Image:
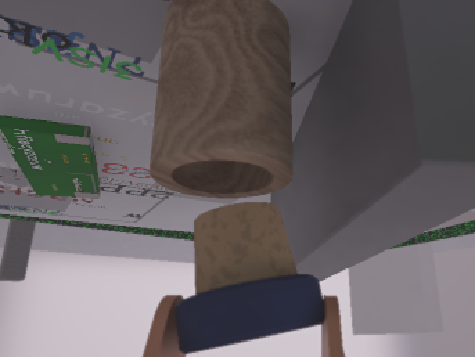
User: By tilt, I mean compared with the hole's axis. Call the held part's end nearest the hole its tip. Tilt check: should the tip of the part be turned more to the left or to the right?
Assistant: right
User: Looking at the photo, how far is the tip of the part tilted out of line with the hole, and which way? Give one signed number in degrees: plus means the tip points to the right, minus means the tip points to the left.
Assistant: -9°
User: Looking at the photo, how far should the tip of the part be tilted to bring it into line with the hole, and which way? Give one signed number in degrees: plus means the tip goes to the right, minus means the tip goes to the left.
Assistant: 9°
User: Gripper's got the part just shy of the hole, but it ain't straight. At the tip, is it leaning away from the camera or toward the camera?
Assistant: Away
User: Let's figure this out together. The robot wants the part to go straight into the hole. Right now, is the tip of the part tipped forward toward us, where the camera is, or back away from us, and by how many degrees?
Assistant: Back away from us, 2 degrees.
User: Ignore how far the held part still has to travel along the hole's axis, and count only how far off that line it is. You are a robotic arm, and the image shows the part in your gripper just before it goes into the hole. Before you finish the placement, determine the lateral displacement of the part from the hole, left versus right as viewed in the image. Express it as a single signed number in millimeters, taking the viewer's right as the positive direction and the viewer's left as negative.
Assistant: +3.4 mm
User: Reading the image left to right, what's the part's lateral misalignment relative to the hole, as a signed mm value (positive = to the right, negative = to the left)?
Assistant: +3.4 mm
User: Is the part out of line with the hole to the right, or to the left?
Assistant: right
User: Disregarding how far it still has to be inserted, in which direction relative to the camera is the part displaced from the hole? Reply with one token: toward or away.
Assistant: away
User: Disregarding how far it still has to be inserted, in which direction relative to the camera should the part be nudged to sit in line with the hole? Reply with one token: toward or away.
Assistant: toward
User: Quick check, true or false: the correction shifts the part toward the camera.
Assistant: True
